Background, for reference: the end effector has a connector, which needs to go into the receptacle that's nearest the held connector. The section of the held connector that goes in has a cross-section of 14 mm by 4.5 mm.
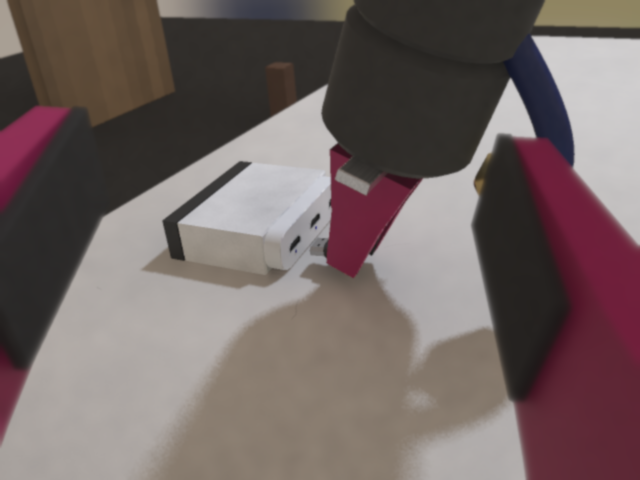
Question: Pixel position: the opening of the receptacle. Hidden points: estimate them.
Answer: (294, 243)
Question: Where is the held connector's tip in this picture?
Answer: (314, 245)
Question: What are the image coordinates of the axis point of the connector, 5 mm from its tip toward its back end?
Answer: (322, 245)
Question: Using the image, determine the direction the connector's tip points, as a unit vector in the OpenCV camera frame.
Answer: [-0.90, -0.05, 0.43]
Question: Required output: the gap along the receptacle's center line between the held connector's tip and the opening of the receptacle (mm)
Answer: 12
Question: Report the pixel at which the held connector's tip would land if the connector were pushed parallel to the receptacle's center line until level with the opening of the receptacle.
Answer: (295, 242)
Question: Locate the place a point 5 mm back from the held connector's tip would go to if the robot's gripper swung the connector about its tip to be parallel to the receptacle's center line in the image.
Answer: (322, 246)
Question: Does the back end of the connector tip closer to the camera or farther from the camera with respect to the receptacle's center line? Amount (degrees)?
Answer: 4° closer
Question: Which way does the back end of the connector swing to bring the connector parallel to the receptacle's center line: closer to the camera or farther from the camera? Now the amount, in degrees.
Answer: 4° farther
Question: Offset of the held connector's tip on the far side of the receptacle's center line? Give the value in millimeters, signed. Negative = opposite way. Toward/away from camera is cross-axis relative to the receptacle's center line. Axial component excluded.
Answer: 1
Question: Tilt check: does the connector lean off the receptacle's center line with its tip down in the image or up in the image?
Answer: down
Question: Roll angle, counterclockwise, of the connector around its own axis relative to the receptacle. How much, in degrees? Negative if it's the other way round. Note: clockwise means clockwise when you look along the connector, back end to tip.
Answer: 1
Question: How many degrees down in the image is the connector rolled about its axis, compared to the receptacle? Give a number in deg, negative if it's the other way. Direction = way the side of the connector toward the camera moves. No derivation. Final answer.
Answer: 1
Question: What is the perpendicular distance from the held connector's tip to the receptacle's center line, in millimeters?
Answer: 1
